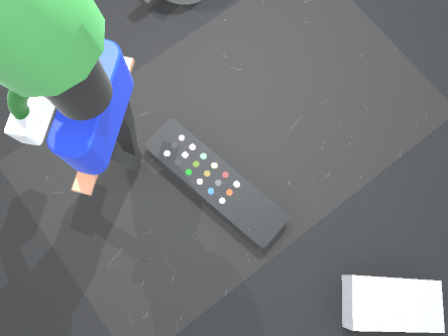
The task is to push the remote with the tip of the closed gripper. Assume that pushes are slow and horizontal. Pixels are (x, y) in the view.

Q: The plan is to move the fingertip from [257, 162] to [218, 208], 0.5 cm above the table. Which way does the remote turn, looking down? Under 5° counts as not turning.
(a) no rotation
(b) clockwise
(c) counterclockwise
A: b
